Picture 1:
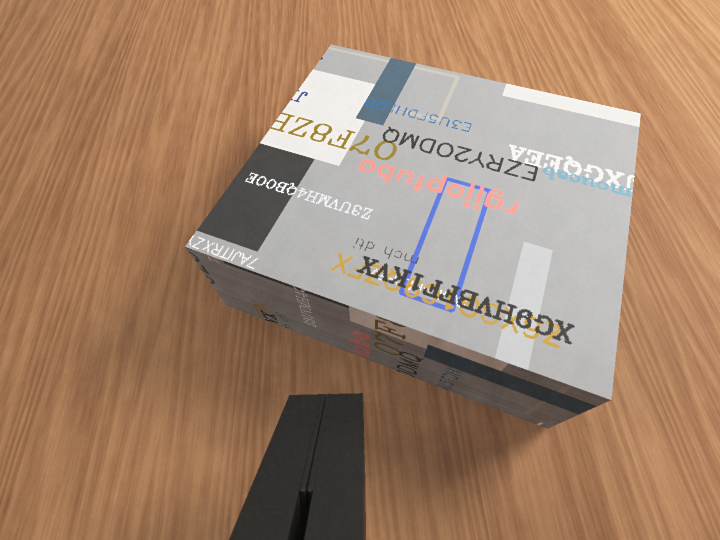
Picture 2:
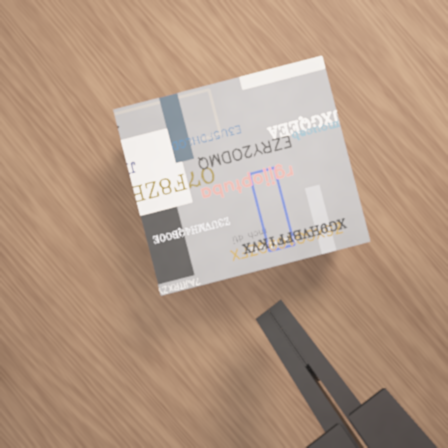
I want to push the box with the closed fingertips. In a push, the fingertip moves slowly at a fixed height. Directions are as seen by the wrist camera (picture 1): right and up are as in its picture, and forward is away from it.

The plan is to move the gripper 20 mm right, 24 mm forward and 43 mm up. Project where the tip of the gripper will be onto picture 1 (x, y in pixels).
[397, 263]

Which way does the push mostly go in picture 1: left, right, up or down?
up

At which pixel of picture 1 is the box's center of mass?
[426, 212]

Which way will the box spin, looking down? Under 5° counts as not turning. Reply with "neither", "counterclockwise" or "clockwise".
neither
